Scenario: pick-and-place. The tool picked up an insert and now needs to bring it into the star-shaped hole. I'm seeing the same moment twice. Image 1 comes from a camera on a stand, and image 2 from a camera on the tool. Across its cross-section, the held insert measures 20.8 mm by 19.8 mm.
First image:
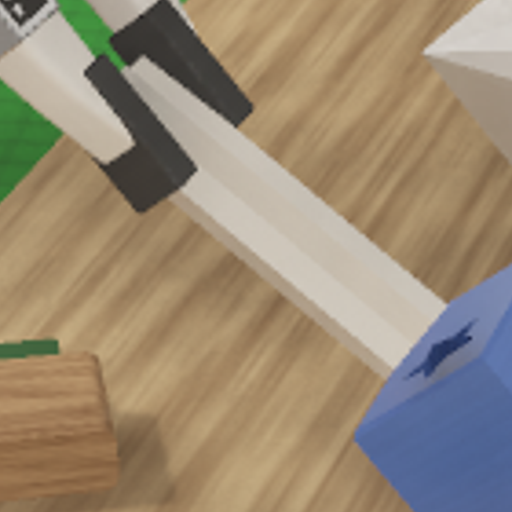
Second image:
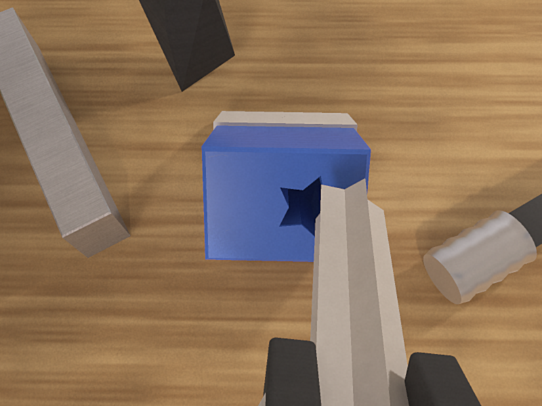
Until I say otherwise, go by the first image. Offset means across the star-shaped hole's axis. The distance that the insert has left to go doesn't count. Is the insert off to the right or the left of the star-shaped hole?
It's off to the left.
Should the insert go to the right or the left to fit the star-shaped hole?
It should go to the right.
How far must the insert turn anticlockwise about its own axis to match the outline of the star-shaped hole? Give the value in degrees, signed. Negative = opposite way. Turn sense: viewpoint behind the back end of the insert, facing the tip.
5
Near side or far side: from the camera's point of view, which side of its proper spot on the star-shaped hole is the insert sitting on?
Near side
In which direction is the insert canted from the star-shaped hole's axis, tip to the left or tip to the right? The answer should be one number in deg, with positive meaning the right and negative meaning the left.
10
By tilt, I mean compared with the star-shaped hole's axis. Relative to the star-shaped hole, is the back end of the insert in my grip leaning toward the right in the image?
No
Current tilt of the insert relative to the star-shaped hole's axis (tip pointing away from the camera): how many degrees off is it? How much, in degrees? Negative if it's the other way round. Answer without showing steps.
-13
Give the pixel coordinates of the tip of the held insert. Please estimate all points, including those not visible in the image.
(415, 343)
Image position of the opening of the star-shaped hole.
(442, 351)
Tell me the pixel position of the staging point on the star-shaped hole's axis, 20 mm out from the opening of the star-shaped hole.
(384, 282)
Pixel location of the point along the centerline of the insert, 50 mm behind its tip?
(235, 193)
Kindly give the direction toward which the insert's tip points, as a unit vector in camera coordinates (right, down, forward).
[0.77, 0.64, -0.06]
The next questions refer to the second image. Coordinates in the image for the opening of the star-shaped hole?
(308, 207)
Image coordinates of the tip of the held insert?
(347, 205)
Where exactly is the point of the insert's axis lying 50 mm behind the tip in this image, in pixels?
(353, 335)
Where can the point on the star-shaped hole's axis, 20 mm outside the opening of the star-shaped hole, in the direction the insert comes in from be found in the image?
(312, 231)
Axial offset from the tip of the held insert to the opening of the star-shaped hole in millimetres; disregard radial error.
7.8 mm
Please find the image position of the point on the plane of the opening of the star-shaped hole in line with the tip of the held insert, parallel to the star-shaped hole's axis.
(344, 197)
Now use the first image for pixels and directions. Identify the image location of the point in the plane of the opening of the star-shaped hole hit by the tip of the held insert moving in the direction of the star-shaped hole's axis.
(438, 371)
